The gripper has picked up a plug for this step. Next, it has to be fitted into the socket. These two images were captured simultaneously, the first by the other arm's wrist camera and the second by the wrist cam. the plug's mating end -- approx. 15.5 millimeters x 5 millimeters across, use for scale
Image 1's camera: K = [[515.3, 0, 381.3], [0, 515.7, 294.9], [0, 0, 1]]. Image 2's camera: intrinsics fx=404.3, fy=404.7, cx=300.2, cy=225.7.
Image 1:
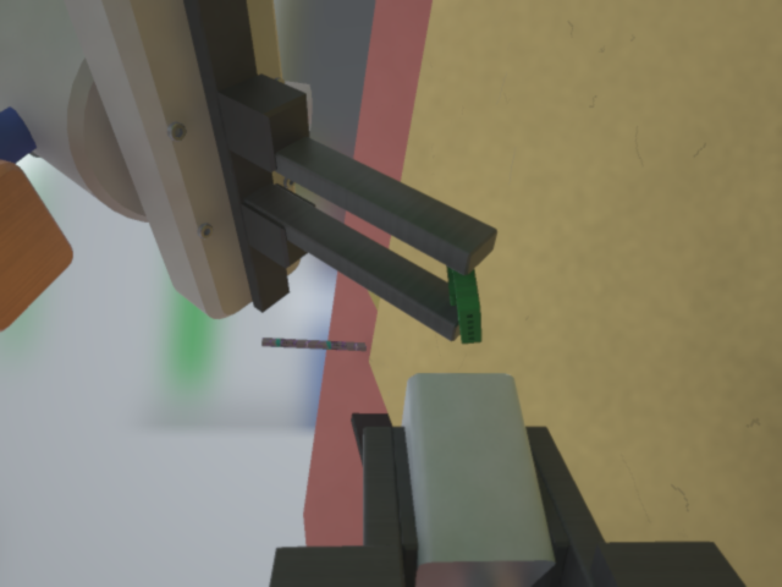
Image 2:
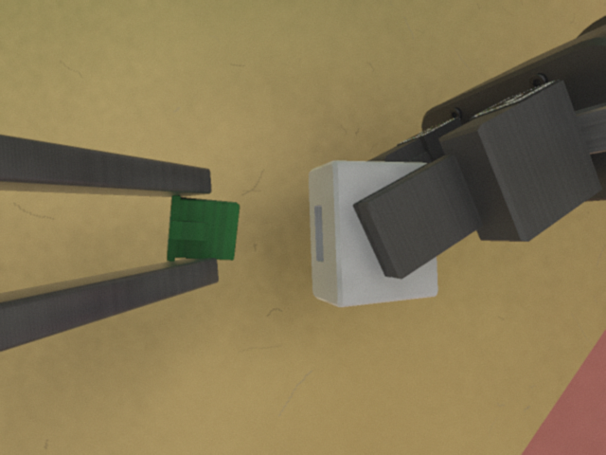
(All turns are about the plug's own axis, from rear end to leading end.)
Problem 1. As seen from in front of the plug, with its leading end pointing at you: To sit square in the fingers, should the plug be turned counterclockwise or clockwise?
Clockwise
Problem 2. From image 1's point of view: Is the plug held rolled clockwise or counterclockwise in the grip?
Counterclockwise
